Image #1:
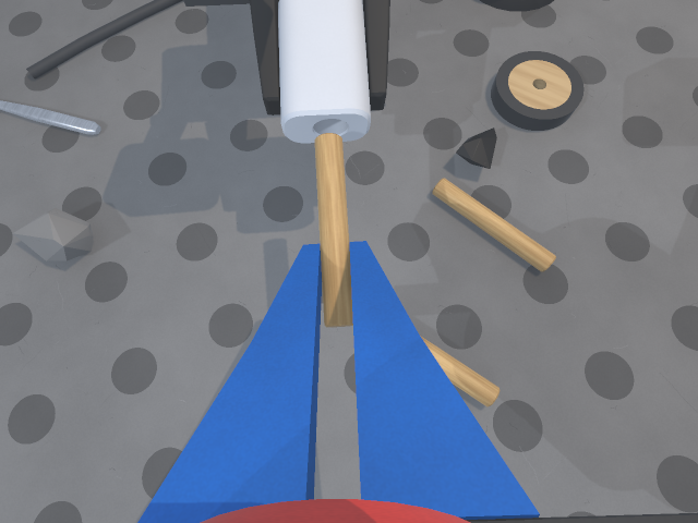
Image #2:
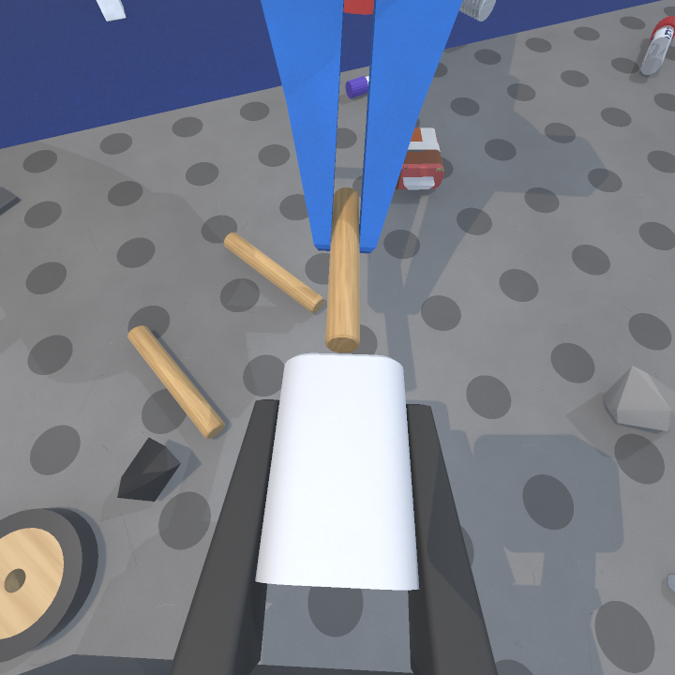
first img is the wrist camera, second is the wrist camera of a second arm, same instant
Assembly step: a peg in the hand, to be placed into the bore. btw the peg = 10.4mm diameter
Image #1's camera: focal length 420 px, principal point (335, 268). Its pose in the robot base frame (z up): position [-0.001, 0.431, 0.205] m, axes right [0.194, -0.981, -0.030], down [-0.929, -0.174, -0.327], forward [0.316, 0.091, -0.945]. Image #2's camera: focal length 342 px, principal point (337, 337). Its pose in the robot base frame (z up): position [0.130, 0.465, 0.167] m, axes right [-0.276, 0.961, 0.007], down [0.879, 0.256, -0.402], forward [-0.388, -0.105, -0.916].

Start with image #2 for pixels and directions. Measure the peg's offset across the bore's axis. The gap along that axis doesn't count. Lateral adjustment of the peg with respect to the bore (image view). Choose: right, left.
Left

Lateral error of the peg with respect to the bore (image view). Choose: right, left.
Right

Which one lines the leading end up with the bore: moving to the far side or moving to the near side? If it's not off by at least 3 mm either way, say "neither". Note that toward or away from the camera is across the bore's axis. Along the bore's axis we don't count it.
far side
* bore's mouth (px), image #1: (330, 128)
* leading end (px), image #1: (328, 139)
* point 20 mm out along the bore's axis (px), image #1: (333, 177)
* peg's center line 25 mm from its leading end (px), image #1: (332, 203)
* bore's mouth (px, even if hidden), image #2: (338, 370)
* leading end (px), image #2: (342, 345)
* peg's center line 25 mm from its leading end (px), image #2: (344, 281)
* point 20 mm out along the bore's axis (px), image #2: (340, 315)
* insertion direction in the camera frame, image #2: [-0.04, 0.84, -0.54]
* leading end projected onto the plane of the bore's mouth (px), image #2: (341, 364)
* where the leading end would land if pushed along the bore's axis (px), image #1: (327, 123)

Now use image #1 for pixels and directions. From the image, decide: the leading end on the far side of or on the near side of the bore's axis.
near side

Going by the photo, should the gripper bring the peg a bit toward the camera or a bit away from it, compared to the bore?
A bit away from the camera, 3.9 mm.
